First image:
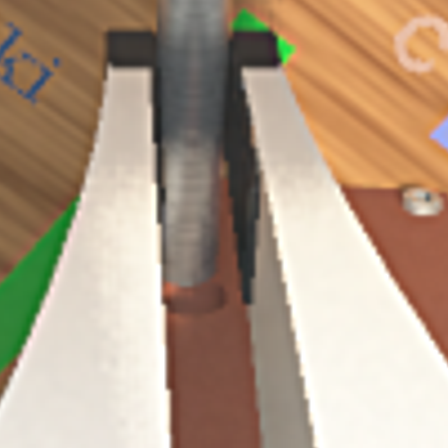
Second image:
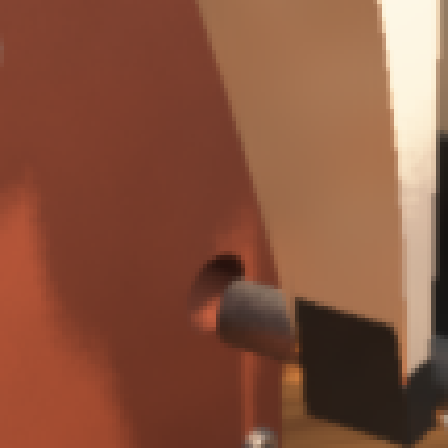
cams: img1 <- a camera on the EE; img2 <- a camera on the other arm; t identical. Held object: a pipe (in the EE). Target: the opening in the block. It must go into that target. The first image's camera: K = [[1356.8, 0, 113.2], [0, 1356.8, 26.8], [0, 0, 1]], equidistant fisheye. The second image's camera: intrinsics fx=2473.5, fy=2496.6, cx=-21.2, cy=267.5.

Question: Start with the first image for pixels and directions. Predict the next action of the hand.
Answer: Swing the pipe's rear end 4.0° right and 8.8° away from the camera, pivoting on its leading end. Move the pipe 1.4 mm toward the camera. Then guide it straight in.

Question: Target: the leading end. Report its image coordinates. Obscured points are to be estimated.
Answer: (185, 265)

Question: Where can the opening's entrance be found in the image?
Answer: (185, 293)

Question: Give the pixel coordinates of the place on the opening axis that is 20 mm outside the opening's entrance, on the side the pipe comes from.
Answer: (203, 154)

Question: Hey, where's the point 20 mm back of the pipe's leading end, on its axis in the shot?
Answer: (189, 135)

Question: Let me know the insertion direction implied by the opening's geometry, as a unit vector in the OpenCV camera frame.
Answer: [-0.09, 0.93, 0.35]

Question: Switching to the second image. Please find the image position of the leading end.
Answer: (236, 312)

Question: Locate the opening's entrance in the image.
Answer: (215, 293)

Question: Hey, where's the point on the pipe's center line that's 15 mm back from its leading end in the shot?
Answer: (334, 341)

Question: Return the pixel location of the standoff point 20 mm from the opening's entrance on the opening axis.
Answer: (337, 358)

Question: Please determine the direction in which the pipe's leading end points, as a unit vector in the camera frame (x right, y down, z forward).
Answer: [-0.72, -0.23, 0.66]

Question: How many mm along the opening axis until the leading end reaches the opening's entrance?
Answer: 3.3 mm

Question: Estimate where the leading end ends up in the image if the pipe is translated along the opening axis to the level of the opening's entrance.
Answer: (217, 301)

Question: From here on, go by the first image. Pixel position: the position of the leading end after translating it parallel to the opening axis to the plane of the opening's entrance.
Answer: (182, 286)

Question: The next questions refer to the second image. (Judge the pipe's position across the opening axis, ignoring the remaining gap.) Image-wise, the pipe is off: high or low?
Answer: Low

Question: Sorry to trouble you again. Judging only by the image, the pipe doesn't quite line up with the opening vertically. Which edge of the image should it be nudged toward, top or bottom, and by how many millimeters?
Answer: Top, 0.8 mm
